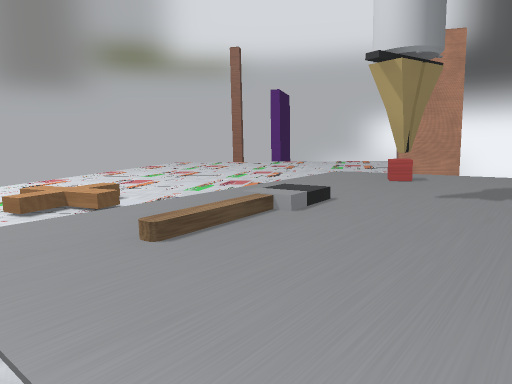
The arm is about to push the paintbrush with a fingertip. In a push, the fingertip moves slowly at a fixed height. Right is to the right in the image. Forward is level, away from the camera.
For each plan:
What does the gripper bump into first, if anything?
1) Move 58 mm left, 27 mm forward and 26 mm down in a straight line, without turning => Nothing
